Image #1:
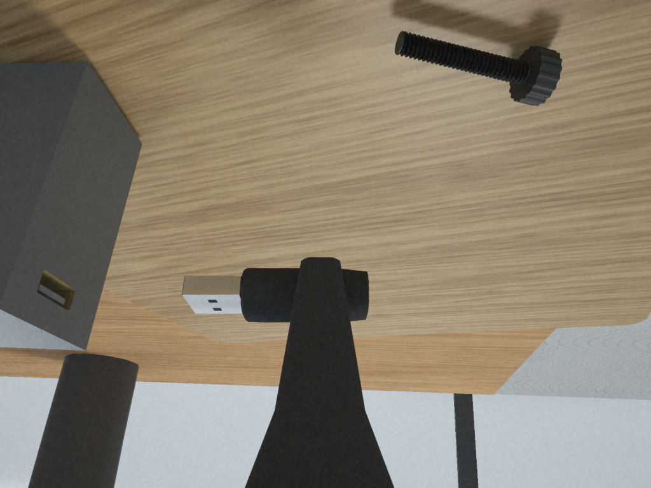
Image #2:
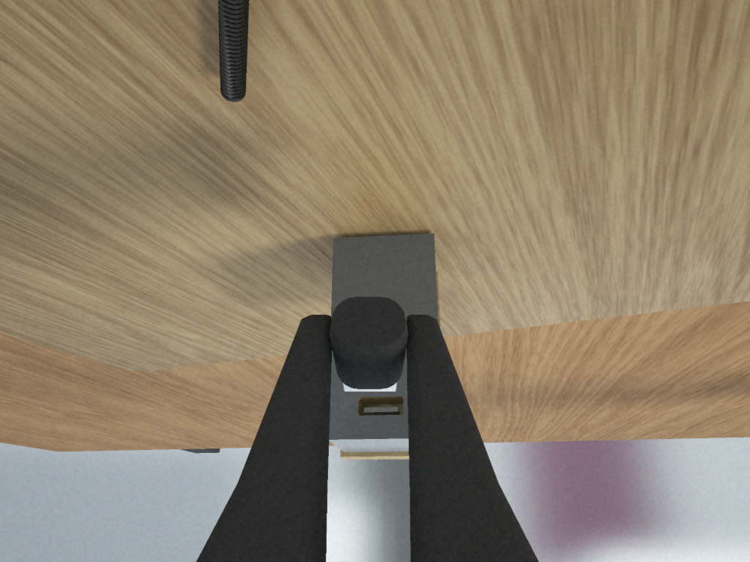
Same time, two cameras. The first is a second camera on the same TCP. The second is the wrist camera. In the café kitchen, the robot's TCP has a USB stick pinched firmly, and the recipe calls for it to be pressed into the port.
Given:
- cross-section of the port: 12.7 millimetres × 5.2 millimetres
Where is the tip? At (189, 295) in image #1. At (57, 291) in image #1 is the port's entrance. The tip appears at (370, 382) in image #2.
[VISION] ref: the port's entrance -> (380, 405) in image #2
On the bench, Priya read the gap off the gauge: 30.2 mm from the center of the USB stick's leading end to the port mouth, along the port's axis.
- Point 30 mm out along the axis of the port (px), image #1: (188, 295)
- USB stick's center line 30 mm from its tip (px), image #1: (328, 295)
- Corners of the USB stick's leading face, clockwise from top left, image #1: (184, 274), (196, 294), (194, 313), (181, 295)
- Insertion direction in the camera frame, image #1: [-0.99, -0.02, 0.10]
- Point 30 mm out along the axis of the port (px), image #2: (369, 382)
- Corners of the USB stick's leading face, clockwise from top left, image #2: (344, 372), (395, 372), (396, 391), (344, 391)
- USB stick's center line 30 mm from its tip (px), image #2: (369, 337)
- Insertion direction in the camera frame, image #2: [0.09, 0.38, 0.92]
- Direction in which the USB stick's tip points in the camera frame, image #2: [0.00, 0.44, 0.90]
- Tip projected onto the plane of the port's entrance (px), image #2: (381, 405)
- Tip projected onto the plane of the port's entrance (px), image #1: (57, 291)

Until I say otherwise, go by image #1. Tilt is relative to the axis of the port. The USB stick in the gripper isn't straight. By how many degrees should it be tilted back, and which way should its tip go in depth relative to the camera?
6°, tip away from the camera

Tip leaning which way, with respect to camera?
Toward the camera.

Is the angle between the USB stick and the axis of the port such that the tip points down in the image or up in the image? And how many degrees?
Down, 2°

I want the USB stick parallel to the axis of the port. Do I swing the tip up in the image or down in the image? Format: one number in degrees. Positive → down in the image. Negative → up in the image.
-2

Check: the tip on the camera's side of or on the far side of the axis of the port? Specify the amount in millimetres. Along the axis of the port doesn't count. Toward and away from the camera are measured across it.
Far side, 0.1 mm

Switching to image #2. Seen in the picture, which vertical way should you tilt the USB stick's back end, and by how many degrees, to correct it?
Down, 3°

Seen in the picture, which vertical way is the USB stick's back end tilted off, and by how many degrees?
Up, 3°
